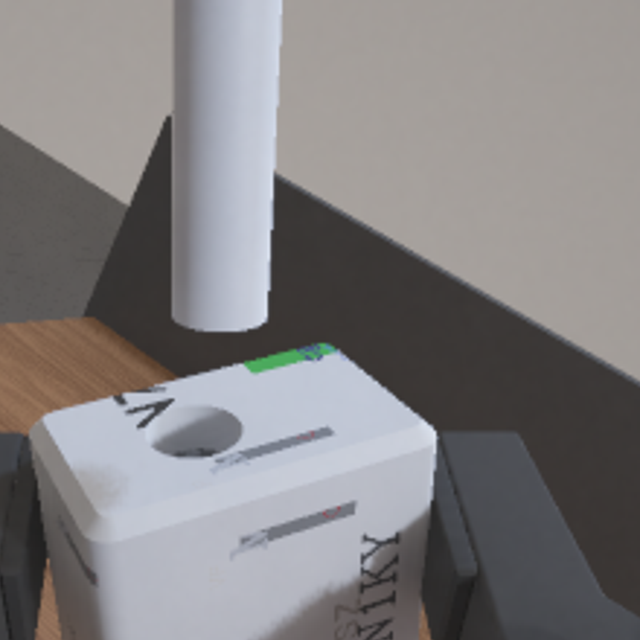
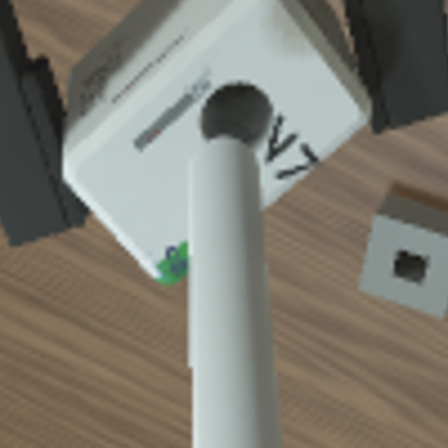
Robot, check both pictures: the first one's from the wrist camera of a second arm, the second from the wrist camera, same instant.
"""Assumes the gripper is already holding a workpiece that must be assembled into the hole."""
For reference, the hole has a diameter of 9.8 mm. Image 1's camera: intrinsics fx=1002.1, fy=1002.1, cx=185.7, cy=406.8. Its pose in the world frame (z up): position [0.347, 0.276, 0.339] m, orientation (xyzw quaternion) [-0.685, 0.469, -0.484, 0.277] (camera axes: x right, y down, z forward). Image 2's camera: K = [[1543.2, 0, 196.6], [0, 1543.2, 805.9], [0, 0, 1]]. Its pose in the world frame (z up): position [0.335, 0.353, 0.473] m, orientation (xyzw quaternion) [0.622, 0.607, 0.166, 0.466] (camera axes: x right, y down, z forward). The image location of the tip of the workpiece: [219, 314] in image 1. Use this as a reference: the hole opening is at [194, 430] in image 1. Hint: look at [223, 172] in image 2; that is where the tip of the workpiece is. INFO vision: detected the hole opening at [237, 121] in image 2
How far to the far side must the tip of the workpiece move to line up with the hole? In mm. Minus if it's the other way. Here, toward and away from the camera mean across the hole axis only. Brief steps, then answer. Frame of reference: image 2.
Image 2: tip at [223, 172], hole at [237, 121]
Image 1: tip at [219, 314], hole at [194, 430]
Let g be the gap along the axis, d the offset away from image 2's camera, and s the offset to the right in image 2
s ≈ -2.8 mm
In image 2 it looks 5.4 mm out along the axis: 0.32 g + 0.95 d + 0.02 s = 5.4
In image 1 it looks 10.8 mm out along the axis: 0.84 g + 0.53 d + 0.08 s = 10.8
Solving: g = 12.1 mm, d = 1.7 mm
So: -1.7
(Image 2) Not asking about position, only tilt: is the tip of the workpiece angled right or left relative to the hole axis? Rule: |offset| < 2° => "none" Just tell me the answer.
right
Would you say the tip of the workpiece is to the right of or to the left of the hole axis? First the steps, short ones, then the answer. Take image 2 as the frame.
Tip at [223, 172], hole at [237, 121]
Gap along the axis ≈ 11.9 mm
Pushed straight in, it lands at [218, 139]
Its miss has a component of 21.5 px left
Scale that way ≈ 7.71 px/mm
Offset = 21.5 / 7.71 = 2.8 mm
So: left
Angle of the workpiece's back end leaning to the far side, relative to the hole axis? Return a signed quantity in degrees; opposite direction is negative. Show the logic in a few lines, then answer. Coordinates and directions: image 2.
Tip at [223, 172]
50 mm back along its center line: [235, 404]
If it were straight, that would be at [251, 351]
The difference has a component of 50.0 px to the far side
At about 9.04 px/mm, that's 50.0 / 9.04 = 5.5 mm
Its back end leans asin(5.5 / 50) = 6° that way, so its tip points to the near side
So: 6
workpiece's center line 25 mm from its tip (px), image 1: [226, 32]
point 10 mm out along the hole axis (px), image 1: [188, 341]
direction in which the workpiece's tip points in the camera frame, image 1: [-0.01, 0.90, 0.43]
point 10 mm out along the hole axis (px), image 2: [242, 148]
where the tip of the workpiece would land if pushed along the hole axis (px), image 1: [223, 421]
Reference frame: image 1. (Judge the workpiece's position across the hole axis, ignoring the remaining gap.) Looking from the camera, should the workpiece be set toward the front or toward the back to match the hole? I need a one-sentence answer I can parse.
It should be set toward the front.
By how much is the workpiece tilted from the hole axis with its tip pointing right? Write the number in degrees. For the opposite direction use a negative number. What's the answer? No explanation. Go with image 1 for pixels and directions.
-4
